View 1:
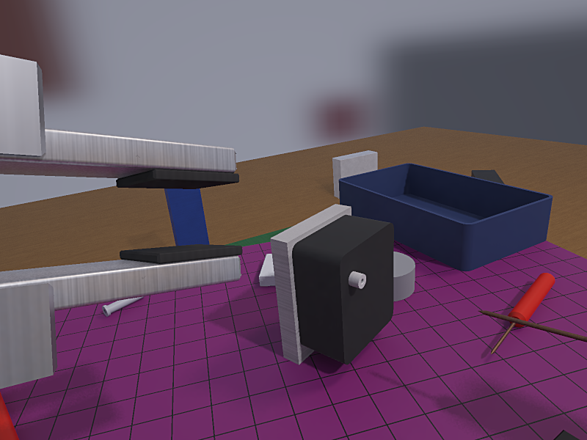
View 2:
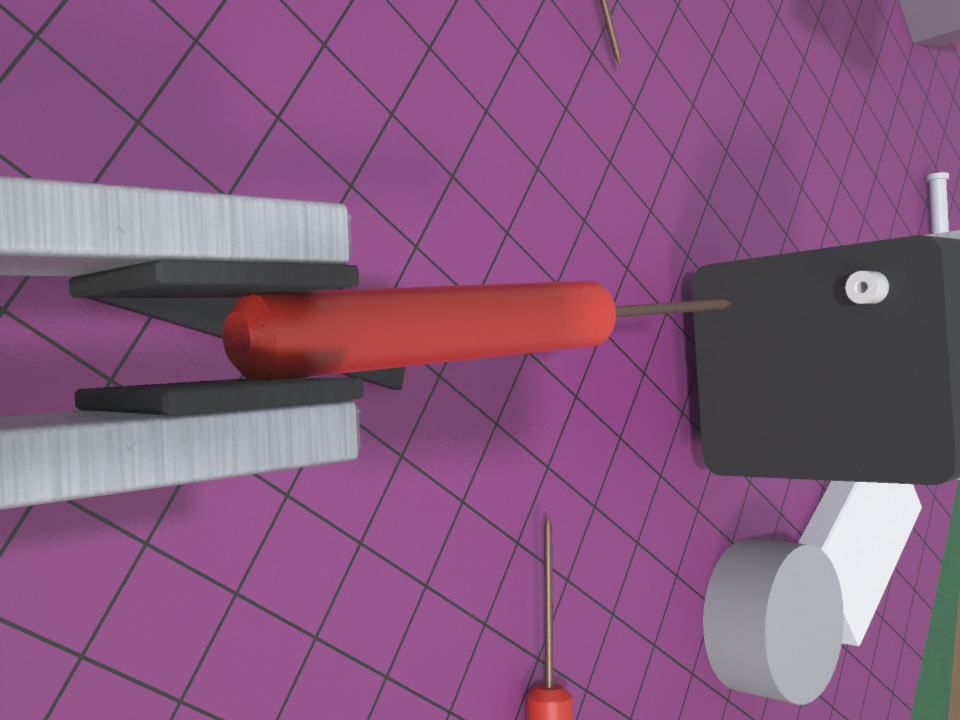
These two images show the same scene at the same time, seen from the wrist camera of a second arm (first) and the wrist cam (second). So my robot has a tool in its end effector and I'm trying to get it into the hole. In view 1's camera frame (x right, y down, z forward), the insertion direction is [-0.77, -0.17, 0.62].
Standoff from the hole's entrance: 51 mm
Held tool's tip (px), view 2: (730, 303)
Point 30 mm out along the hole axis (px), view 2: (790, 286)

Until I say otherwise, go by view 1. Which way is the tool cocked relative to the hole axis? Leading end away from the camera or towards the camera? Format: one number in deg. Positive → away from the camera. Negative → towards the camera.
-2

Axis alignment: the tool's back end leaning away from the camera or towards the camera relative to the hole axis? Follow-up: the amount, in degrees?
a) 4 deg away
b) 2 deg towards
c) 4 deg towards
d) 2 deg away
d
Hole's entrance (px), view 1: (362, 281)
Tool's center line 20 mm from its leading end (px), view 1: (534, 325)

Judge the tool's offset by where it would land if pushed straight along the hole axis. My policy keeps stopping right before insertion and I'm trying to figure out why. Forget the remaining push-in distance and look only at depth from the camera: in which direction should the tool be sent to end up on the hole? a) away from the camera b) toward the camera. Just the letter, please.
b

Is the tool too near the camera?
No
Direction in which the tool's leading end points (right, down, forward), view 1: [-0.79, -0.16, 0.59]

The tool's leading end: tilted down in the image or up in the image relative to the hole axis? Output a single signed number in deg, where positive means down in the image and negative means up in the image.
1
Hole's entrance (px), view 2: (861, 287)
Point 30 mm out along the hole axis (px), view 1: (423, 299)
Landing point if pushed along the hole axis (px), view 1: (365, 278)
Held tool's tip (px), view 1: (478, 310)
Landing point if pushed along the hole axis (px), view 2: (861, 302)
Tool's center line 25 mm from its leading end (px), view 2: (646, 309)
